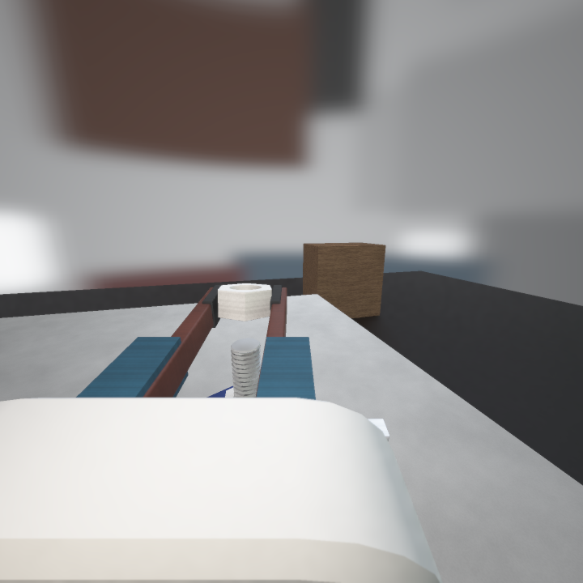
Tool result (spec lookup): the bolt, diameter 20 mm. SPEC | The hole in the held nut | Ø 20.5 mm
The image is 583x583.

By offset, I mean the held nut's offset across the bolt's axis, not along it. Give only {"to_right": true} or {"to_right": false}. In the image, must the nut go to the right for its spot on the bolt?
{"to_right": false}
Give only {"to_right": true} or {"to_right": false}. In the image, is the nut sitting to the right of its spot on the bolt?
{"to_right": true}
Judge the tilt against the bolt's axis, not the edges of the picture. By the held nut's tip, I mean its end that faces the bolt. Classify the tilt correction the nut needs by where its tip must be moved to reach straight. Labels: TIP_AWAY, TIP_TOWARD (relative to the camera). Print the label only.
TIP_AWAY
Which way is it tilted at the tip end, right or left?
left
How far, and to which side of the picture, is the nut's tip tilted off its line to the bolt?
2° to the left
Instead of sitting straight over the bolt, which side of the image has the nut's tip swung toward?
Left
